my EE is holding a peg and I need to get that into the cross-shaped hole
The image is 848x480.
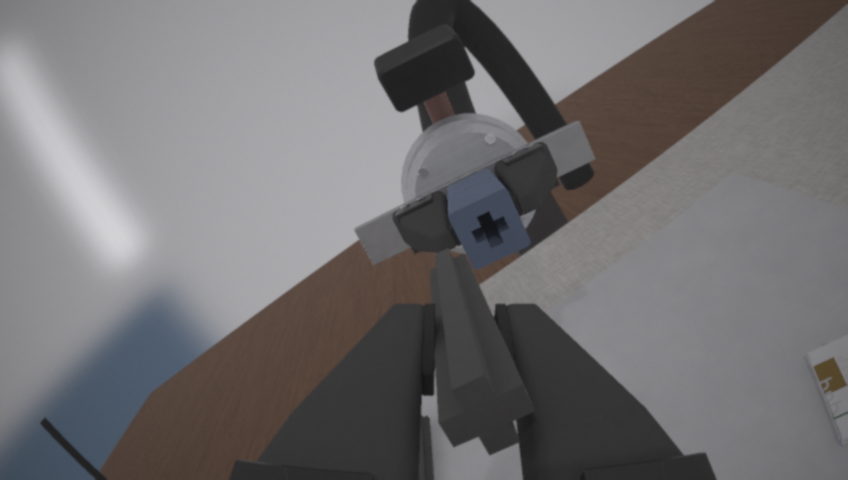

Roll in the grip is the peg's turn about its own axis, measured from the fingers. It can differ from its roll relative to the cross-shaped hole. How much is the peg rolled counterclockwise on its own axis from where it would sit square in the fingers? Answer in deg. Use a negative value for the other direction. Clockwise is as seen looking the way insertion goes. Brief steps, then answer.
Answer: Across its tip, its midline runs from [433, 276] to [467, 259]
Square in the fingers, that would run from [430, 268] to [469, 267]
So it's rolled about 27° counterclockwise
Answer: 27
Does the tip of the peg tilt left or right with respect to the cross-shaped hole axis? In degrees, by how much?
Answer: 4 degrees left
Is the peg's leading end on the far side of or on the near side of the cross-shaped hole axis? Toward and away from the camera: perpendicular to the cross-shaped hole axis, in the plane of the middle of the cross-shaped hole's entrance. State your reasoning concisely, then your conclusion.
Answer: Tip at [450, 268], cross-shaped hole at [490, 229]
Gap along the axis ≈ 13.4 mm
Pushed straight in, it lands at [449, 254]
Its miss has a component of 15.9 px to the far side
Scale that way ≈ 3.06 px/mm
Offset = 15.9 / 3.06 = 5.2 mm
Answer: Far side
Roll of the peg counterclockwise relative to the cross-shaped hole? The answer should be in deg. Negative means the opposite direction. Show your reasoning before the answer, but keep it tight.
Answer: Across its tip, its midline runs from [433, 276] to [467, 259]
Matched to the cross-shaped hole, that would run from [432, 276] to [467, 259]
So it's rolled about 0°
Answer: 0
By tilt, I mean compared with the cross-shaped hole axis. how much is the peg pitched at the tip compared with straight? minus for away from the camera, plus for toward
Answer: -5°
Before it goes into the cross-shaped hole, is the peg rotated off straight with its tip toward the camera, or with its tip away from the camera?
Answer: It's rotated with its tip away from the camera.
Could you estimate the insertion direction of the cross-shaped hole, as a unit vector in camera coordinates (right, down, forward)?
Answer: [0.04, -0.26, 0.96]
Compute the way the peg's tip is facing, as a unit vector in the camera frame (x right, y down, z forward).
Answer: [0.00, -0.16, 0.99]
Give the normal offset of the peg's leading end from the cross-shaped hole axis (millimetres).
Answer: 15.1
